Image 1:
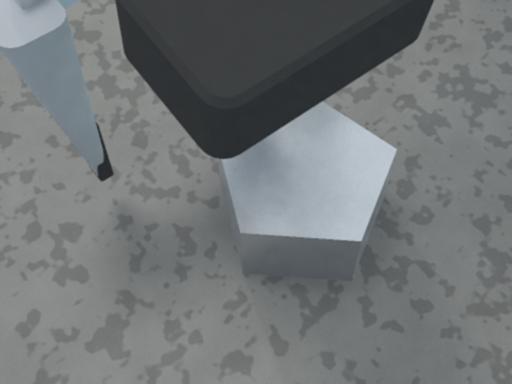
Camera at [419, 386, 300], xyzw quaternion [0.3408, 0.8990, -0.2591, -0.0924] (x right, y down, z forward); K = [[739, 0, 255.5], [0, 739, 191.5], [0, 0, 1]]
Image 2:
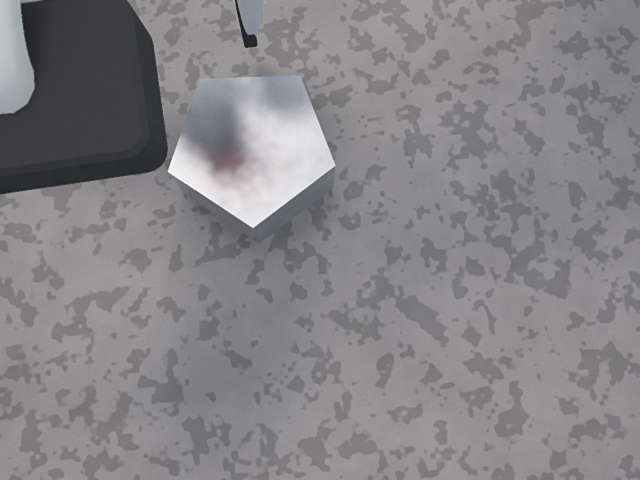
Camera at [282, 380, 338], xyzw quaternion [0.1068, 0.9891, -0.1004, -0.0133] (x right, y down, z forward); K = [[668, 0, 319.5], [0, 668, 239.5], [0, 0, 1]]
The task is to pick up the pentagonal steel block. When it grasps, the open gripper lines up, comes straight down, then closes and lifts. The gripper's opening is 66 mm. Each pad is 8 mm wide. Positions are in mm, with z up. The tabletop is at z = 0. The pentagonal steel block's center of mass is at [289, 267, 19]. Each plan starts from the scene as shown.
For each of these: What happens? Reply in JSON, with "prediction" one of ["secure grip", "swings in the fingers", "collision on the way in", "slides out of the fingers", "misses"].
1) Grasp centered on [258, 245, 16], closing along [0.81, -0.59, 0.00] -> {"prediction": "slides out of the fingers"}
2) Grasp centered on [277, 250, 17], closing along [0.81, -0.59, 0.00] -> {"prediction": "collision on the way in"}
